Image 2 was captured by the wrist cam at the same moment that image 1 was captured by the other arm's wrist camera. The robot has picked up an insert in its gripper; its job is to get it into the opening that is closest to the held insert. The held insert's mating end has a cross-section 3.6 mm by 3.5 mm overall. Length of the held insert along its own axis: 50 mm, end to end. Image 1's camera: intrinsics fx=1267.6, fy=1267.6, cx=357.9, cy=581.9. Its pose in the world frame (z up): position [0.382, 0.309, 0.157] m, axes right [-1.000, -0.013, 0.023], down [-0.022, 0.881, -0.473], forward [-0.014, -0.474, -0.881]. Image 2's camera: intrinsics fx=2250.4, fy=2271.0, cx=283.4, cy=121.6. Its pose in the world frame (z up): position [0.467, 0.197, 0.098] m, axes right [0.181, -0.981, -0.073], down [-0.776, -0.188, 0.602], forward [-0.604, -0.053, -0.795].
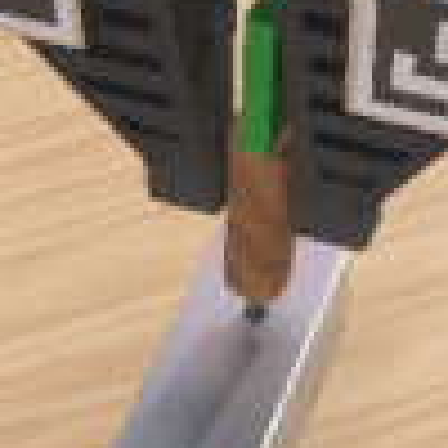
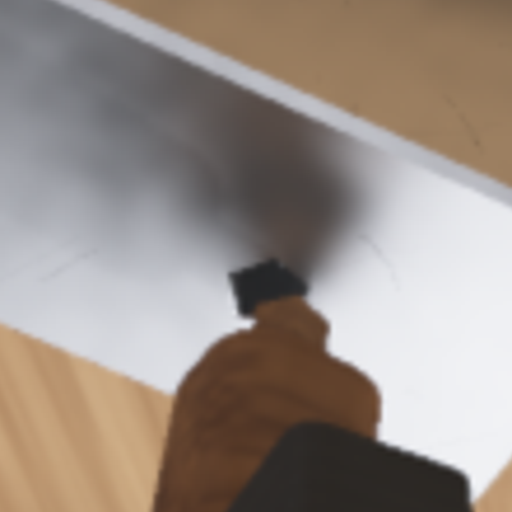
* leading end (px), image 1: (256, 298)
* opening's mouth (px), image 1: (255, 312)
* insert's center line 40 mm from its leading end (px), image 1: (271, 70)
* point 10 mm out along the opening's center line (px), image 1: (252, 263)
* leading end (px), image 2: (291, 320)
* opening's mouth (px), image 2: (267, 293)
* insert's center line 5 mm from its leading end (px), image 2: (278, 401)
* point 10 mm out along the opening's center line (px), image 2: (249, 444)
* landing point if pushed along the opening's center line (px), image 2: (293, 300)
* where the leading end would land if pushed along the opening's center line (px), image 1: (257, 305)
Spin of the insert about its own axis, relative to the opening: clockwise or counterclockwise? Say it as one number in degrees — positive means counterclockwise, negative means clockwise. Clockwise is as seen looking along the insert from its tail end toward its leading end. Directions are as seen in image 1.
-3.7
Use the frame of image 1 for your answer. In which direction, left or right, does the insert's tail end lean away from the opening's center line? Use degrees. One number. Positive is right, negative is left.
4.9
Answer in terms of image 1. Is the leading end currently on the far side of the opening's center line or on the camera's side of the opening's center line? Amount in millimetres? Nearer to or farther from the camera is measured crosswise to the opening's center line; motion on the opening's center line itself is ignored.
far side, 1 mm
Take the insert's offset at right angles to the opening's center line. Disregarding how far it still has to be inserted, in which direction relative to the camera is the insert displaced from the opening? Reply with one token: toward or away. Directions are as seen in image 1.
away
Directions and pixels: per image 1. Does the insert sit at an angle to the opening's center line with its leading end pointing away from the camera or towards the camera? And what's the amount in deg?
away, 2.3 degrees
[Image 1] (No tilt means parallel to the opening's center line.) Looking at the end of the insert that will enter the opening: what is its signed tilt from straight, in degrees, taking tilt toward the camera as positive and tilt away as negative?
-2.3°
